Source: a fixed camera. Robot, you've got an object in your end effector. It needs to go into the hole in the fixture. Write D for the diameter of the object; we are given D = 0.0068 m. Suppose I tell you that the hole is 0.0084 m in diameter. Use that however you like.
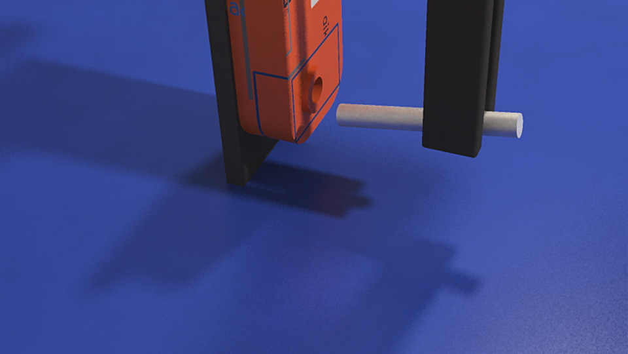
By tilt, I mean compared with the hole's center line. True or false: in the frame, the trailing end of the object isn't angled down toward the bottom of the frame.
True
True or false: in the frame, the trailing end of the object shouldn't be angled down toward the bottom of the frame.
False
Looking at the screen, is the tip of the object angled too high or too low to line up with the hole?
Too low
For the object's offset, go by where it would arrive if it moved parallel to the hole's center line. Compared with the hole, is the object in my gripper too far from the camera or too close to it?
It's too close to the camera.
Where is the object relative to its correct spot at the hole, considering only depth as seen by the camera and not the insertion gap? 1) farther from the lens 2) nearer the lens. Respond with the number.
2
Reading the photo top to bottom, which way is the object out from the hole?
Toward the bottom
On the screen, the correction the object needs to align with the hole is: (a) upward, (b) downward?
(a) upward
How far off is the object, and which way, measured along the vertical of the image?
6.0 mm toward the bottom
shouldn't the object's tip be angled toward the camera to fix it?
yes
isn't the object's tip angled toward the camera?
no
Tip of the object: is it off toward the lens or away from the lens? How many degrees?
Away from the lens, 6°
